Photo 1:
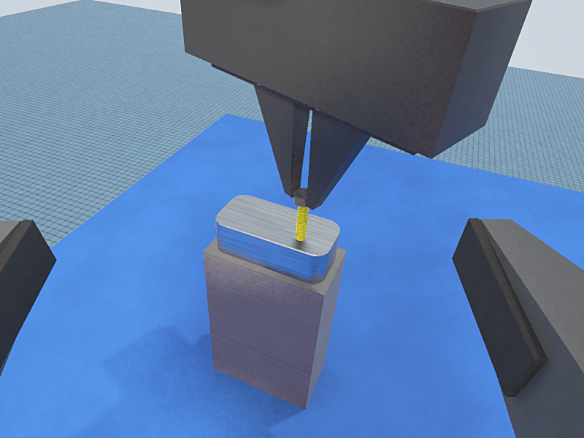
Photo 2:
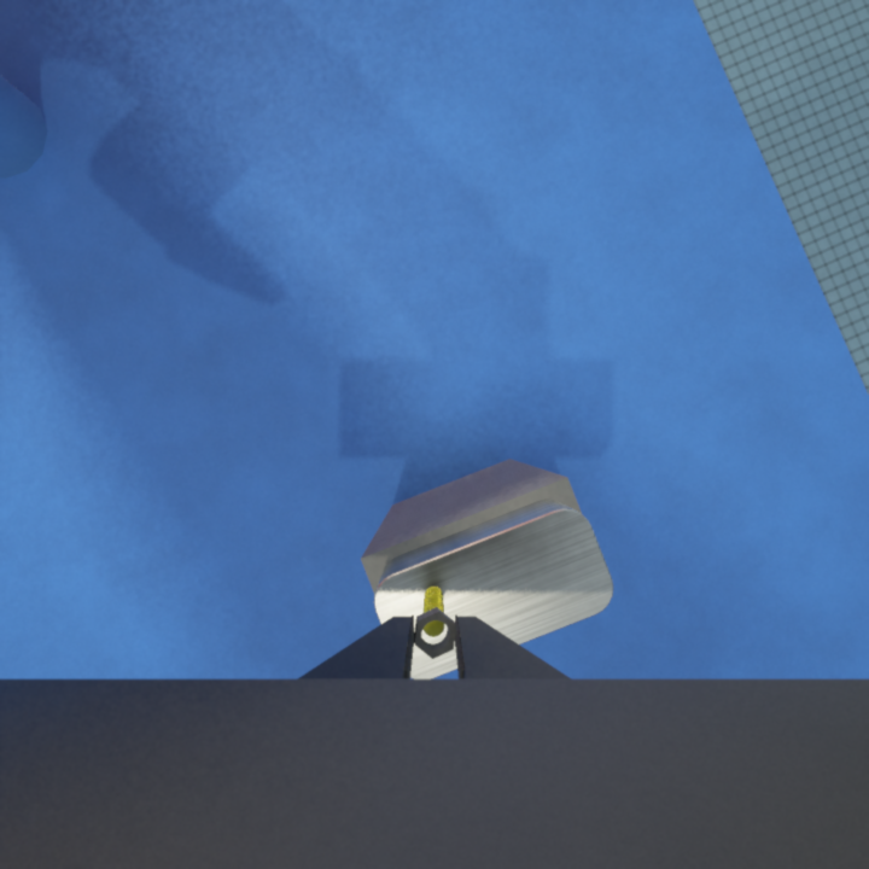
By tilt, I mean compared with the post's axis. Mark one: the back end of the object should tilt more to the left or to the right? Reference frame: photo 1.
right
